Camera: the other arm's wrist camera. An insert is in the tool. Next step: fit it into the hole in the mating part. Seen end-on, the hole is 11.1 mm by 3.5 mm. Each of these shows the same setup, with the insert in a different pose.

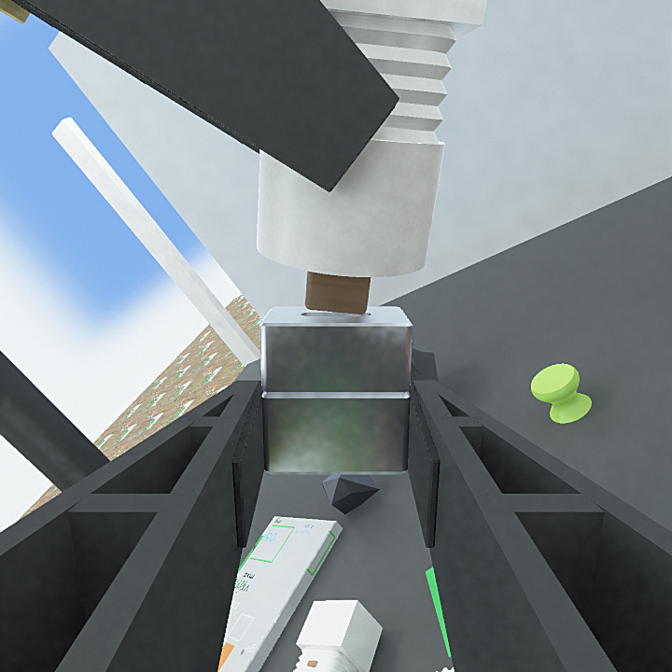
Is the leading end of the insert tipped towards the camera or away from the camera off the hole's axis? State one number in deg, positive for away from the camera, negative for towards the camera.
10
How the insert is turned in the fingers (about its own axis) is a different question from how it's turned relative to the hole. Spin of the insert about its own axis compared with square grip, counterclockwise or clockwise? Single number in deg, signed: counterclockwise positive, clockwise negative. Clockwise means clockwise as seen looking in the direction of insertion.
0
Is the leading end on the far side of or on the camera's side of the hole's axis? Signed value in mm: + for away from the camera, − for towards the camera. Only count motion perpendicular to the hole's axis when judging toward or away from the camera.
-0.1
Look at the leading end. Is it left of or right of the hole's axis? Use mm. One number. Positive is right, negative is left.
-0.1

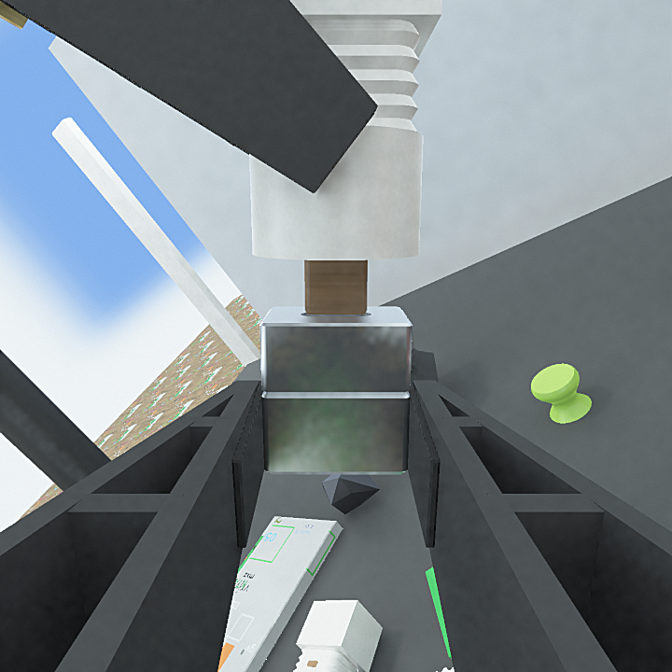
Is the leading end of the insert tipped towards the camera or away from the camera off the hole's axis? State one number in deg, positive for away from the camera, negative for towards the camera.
0
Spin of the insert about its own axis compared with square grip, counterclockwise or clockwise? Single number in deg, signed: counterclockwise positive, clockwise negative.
0
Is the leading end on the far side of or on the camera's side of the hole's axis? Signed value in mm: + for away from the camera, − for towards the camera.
0.0
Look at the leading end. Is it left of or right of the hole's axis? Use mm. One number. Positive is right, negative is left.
0.0

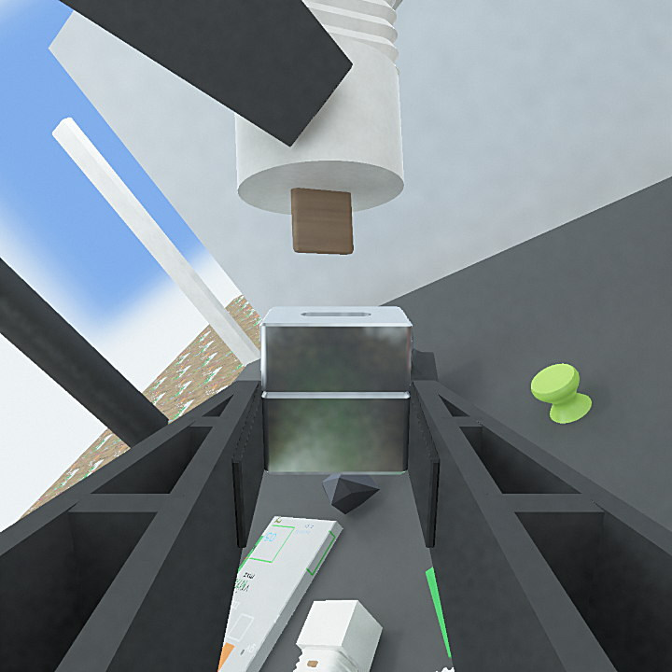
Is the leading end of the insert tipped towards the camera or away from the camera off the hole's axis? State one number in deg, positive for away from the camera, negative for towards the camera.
-16
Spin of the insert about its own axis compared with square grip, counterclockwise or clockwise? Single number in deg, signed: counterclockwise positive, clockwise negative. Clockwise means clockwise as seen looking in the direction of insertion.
24
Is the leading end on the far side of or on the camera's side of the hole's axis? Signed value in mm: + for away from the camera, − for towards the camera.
-0.6
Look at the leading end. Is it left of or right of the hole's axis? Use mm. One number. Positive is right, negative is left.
-1.8

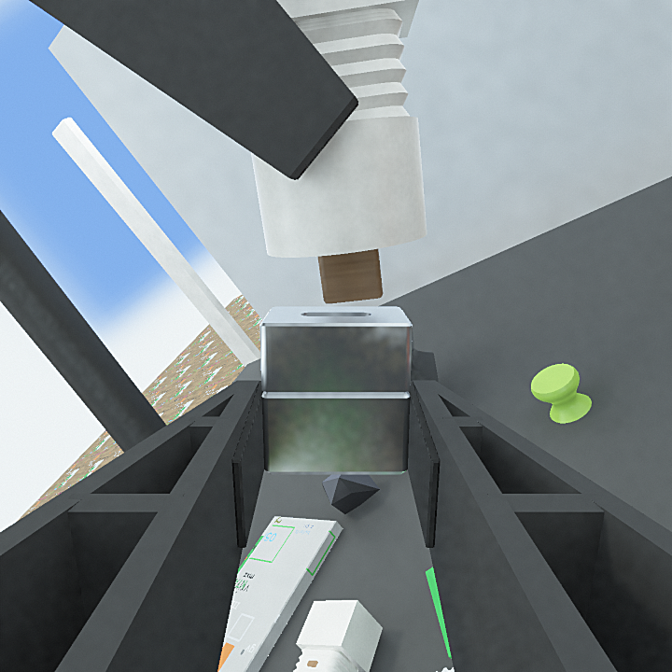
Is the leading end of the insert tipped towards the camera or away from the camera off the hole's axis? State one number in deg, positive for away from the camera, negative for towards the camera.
3
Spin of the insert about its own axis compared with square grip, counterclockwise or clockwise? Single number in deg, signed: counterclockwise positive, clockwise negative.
6
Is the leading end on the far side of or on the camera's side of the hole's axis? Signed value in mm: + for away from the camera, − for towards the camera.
3.7
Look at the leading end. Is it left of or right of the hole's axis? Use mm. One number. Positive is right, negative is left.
2.8

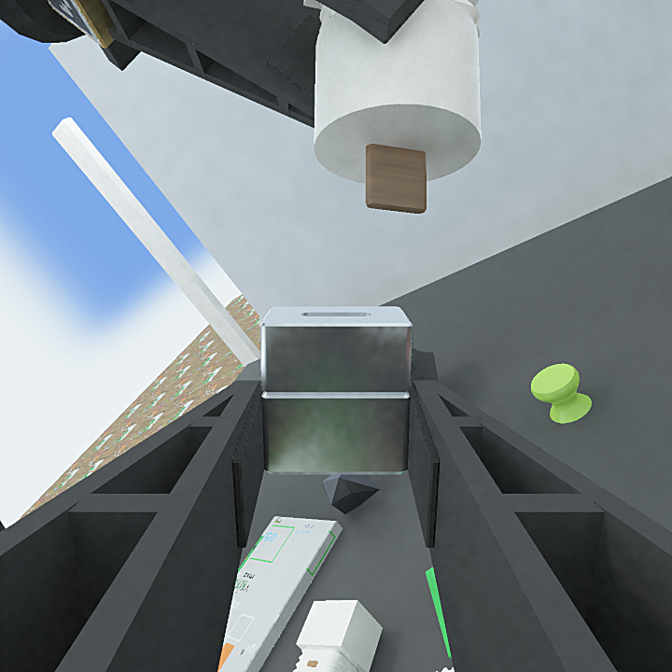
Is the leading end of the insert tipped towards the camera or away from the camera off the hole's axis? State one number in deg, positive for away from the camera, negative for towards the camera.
-22
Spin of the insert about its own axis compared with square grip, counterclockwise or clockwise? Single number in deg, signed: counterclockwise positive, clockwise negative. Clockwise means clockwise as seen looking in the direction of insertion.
15
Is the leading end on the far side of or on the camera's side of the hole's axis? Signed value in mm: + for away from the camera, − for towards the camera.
0.7
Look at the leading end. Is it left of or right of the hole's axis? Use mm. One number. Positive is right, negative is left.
9.0

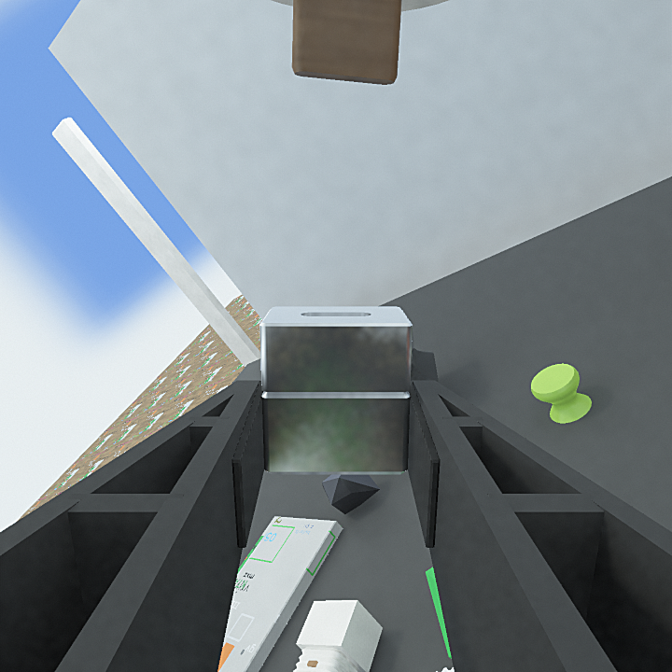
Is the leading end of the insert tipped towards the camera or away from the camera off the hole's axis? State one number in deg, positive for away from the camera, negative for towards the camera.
0
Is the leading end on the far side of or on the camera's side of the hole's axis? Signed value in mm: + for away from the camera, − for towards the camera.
-30.6
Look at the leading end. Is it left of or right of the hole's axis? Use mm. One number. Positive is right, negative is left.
1.0

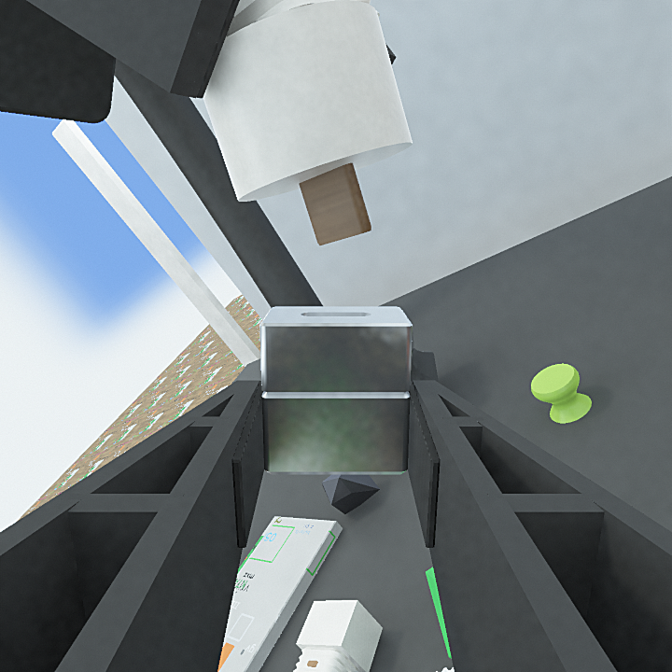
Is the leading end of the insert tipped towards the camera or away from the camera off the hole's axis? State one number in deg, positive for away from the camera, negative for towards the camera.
-1
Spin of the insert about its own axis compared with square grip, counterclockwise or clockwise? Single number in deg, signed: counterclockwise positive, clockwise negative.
-2
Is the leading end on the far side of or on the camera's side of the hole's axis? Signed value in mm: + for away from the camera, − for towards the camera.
-5.1
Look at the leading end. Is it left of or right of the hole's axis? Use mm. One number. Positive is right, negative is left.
1.3
